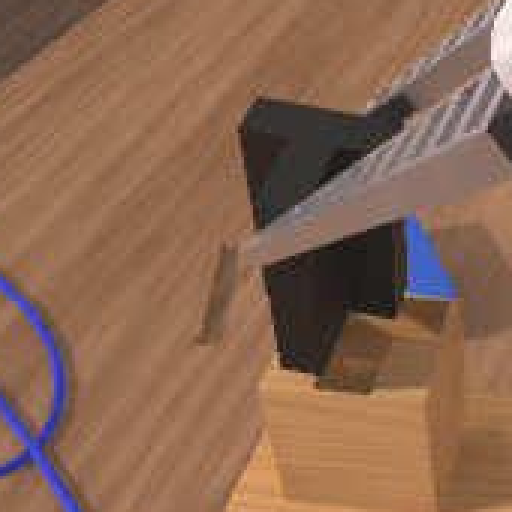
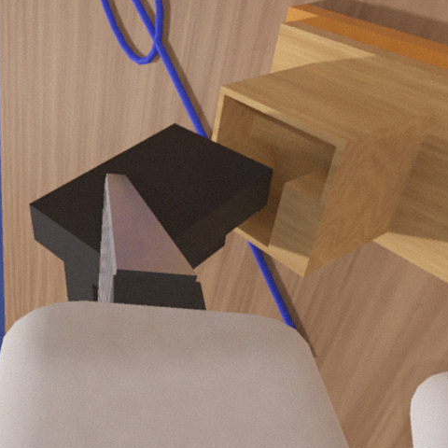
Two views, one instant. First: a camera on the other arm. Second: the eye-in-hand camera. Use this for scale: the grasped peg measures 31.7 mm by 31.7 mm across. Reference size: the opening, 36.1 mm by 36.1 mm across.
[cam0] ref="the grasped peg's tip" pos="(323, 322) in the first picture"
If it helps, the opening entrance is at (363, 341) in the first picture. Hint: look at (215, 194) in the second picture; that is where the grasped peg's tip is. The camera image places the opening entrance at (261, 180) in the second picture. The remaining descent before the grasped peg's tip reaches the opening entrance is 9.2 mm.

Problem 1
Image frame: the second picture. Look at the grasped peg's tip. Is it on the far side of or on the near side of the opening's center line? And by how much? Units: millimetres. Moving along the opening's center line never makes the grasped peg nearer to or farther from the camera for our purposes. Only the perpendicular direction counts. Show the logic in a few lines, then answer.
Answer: The second picture: leading end at (215, 194), opening at (261, 180)
The first picture: leading end at (323, 322), opening at (363, 341)
Let g be the gap along the axis, d the offset away from the second picture's camera, and s the offset downward in the second picture
s ≈ -1.0 mm
In the second picture it looks 12.5 mm out along the axis: 0.69 g + 0.72 d = 12.5
In the first picture it looks 5.8 mm out along the axis: 0.77 g - 0.22 d - 0.6 s = 5.8
Solving: g = 9.2 mm, d = 8.5 mm
=> far side, 8.5 mm
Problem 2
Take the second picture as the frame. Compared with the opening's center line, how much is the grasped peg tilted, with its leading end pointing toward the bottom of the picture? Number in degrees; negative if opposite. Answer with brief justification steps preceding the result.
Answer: Leading end at (215, 194)
30 mm back along its center line: (139, 246)
If it were straight, that would be at (129, 226)
The difference has a component of 21.8 px toward the bottom of the picture
At about 4.04 px/mm, that's 21.8 / 4.04 = 5.4 mm
Its back end leans asin(5.4 / 30) = 10° that way, so its leading end points toward the top of the picture
=> -10
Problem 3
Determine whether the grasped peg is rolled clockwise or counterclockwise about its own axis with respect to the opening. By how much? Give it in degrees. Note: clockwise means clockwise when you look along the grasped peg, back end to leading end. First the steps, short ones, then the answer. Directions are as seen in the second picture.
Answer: Across its leading end, its midline runs from (172, 171) to (264, 219)
Matched to the opening, that would run from (172, 171) to (264, 218)
So it's rolled about 1° clockwise
=> clockwise, 1°
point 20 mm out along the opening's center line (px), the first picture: (352, 275)
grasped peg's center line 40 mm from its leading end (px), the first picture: (309, 193)
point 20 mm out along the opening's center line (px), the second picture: (208, 200)
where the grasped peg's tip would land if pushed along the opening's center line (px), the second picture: (239, 185)
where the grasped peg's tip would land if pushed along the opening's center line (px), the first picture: (329, 352)
